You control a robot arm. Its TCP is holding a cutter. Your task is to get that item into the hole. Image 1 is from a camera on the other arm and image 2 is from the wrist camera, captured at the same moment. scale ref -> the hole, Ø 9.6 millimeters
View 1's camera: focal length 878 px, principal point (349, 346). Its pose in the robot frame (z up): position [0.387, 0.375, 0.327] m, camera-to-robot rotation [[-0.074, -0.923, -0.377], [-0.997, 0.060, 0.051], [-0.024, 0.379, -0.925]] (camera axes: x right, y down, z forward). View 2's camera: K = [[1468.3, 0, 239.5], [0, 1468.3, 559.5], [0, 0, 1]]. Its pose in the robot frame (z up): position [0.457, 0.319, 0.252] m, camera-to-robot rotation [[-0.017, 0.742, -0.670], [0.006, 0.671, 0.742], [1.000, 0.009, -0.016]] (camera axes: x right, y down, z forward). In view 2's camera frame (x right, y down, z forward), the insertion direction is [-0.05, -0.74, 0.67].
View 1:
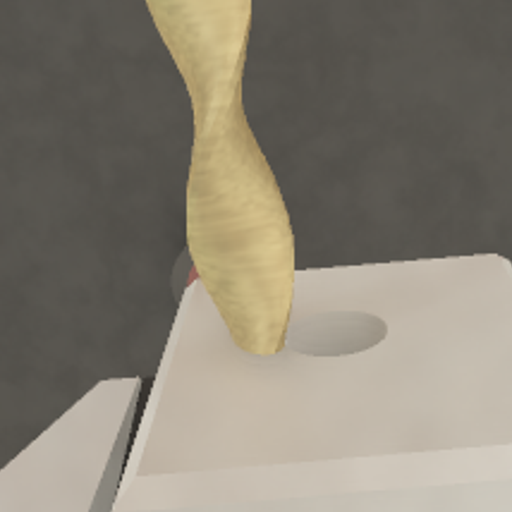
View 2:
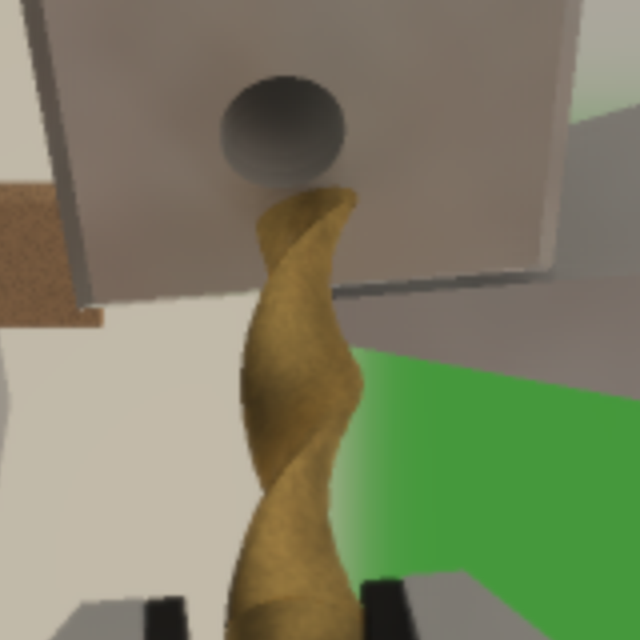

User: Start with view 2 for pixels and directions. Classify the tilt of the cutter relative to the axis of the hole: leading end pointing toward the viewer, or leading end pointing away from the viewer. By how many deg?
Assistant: 2 deg toward
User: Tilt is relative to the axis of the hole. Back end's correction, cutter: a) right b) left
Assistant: a
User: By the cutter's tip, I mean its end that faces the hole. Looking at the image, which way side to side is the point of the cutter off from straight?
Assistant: Right
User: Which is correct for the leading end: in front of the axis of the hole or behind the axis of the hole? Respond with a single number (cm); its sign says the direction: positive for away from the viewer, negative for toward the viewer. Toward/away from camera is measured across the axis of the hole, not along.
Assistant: 0.7
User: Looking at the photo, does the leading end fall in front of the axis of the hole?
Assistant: no
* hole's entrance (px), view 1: (335, 332)
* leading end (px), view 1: (257, 340)
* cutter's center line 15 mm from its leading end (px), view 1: (228, 170)
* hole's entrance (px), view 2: (282, 133)
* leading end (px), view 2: (306, 213)
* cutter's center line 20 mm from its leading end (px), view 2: (302, 391)
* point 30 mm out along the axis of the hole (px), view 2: (318, 398)
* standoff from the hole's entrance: 0.1 cm
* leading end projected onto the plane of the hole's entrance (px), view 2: (305, 208)
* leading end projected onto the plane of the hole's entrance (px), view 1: (258, 346)
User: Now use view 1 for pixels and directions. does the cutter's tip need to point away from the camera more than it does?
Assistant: yes
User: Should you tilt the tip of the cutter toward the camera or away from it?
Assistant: away
